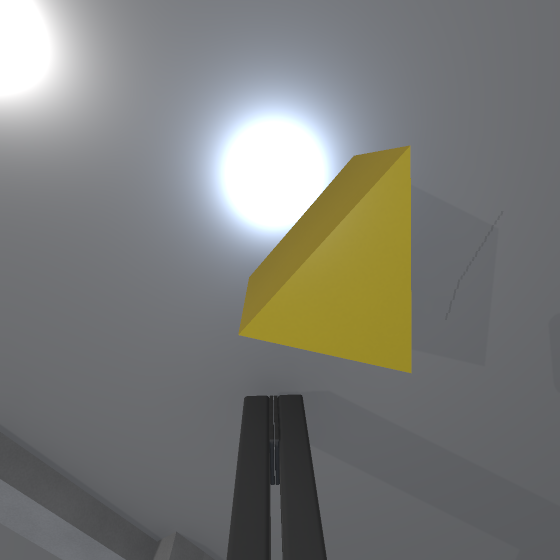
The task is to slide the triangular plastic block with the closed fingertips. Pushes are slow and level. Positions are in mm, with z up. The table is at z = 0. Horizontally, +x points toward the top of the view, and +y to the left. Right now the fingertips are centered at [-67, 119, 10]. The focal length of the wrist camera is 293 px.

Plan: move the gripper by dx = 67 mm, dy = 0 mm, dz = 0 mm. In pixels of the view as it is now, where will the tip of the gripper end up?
[272, 233]

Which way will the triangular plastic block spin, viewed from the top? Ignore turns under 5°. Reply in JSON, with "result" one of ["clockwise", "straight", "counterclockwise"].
{"result": "clockwise"}
